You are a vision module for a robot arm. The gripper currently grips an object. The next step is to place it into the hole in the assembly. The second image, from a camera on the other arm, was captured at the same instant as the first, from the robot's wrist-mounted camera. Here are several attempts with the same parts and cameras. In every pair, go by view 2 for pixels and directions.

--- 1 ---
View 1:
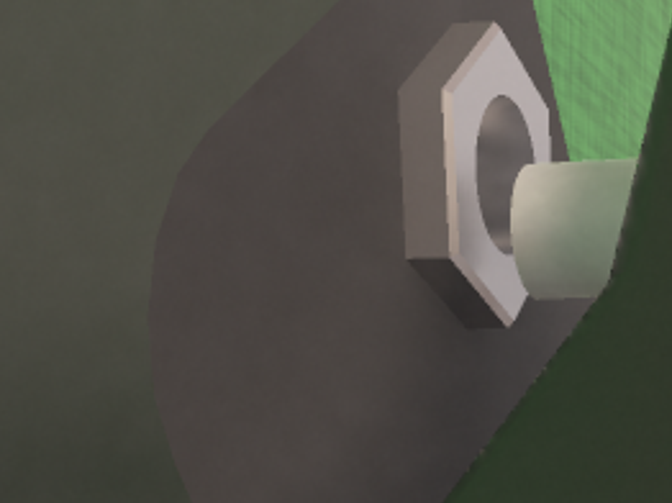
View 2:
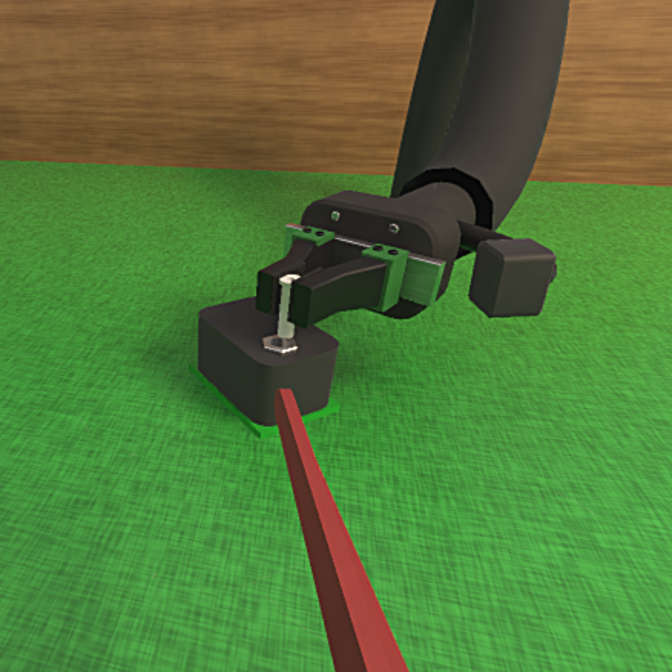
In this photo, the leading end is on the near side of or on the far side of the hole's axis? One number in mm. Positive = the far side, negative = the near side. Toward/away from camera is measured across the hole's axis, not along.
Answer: +4
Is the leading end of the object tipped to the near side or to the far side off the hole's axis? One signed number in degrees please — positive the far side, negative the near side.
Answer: +2
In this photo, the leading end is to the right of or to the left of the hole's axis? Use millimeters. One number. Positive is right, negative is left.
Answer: +2
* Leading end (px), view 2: [285, 334]
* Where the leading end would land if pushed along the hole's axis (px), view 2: [284, 339]

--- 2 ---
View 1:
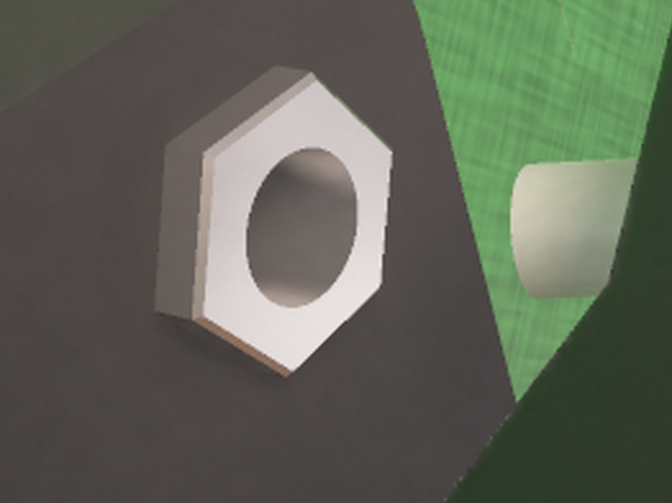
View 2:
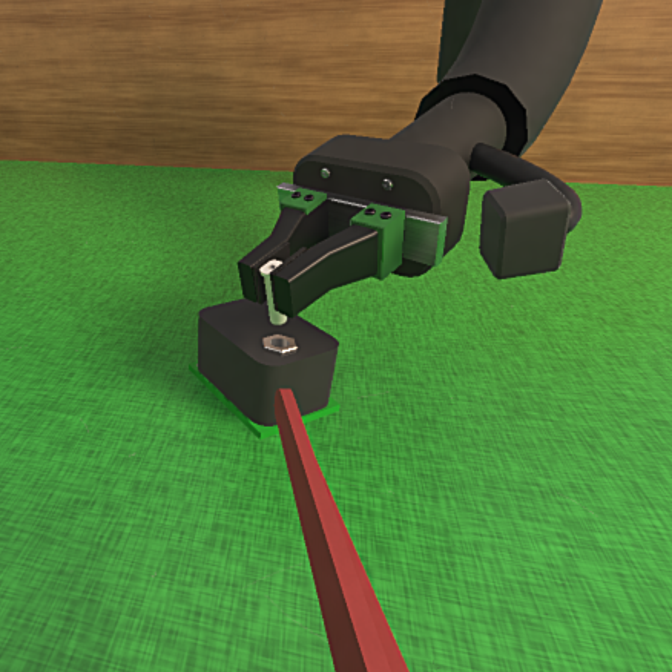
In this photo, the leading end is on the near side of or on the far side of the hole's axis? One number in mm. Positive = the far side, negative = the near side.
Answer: -2
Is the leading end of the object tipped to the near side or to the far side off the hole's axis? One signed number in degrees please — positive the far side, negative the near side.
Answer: +14
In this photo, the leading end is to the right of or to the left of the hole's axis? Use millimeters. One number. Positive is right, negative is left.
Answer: -2
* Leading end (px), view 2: [278, 319]
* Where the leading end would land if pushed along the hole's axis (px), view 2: [275, 344]

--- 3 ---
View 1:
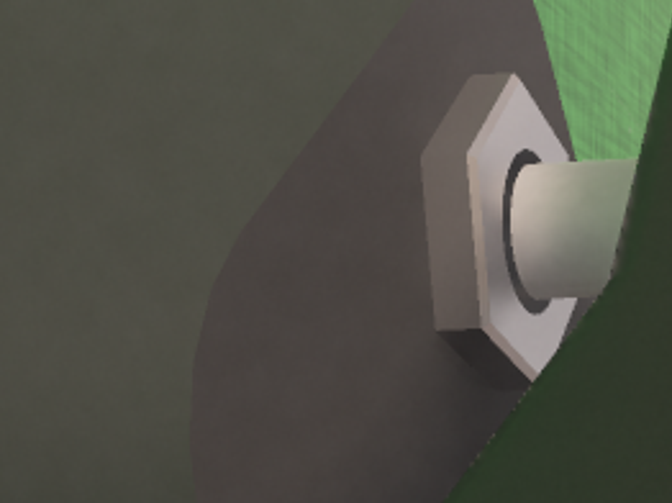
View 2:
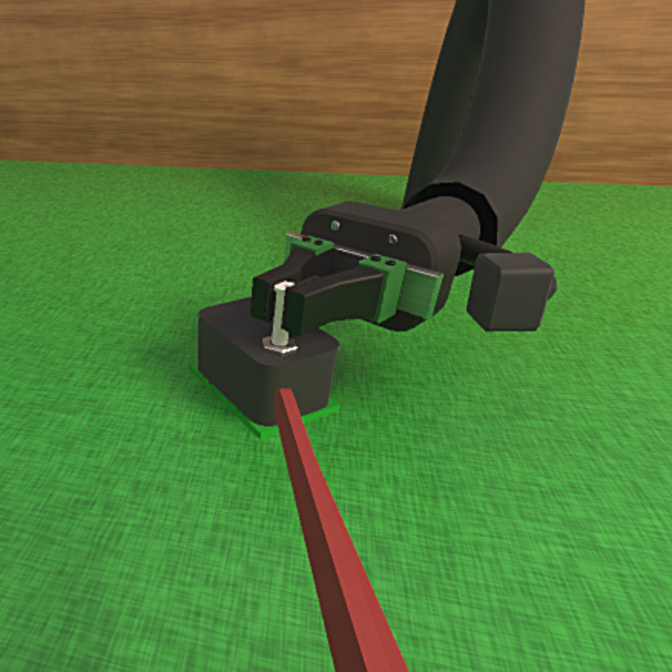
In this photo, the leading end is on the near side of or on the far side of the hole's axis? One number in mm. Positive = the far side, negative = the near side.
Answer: 0
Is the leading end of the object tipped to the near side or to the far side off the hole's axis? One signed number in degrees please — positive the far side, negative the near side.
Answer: 0
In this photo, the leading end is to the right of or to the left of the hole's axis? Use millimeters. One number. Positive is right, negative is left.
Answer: 0
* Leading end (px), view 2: [279, 342]
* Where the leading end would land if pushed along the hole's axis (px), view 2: [279, 342]

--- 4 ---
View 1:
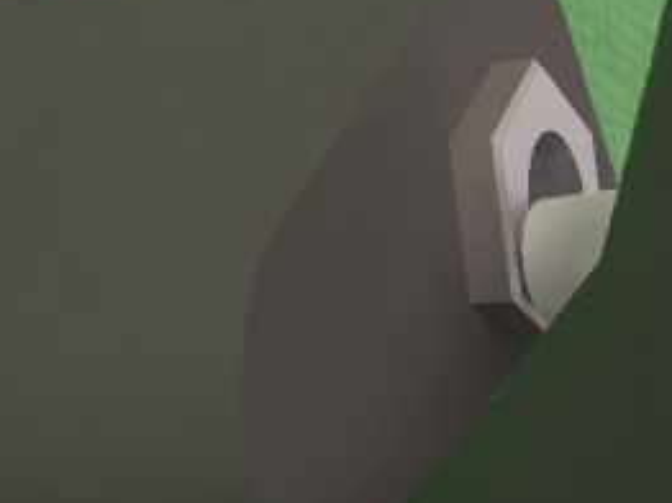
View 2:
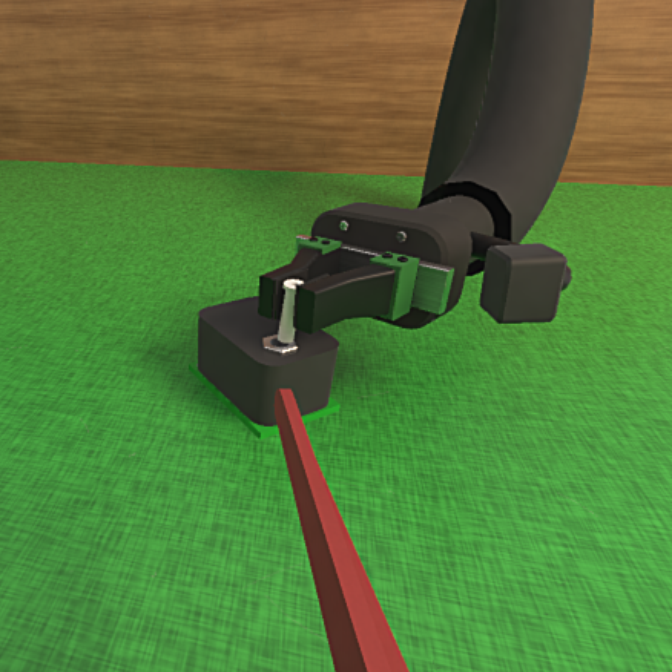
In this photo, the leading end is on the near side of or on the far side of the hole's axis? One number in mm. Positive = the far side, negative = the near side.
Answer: +4
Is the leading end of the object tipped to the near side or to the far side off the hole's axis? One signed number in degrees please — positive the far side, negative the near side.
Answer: +2
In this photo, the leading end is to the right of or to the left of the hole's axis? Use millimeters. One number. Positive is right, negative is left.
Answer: +3
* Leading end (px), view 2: [285, 338]
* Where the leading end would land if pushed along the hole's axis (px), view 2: [285, 339]
